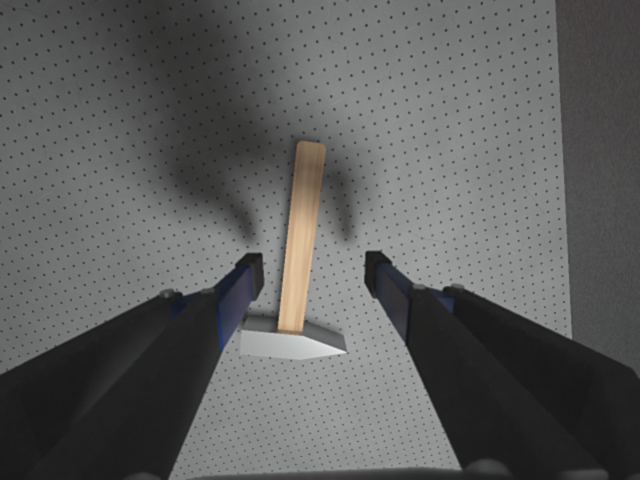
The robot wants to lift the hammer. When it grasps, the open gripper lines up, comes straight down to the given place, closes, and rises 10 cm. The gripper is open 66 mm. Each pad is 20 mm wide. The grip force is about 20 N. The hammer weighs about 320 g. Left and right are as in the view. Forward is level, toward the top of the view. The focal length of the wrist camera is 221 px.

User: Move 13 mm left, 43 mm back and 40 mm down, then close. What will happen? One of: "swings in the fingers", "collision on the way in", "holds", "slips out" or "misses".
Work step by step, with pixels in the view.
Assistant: Open fingertips: [261, 300] and [336, 299]
Their height above the table: 8 mm
Way in: clear.
The fingers overlap it by 10 mm from their tips.
Width at the pads: 24 mm
Once gripped, the pads press on it head-on.
Weight: about 320 g
Center of mass: [287, 328], 26 mm horizontally from the middle of where it's gripped
The pads can hold that.
Answer: holds

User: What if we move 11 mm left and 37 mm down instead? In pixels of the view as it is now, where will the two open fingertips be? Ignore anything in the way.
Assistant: [260, 253] and [341, 252]

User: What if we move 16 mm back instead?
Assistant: [265, 291] and [363, 289]
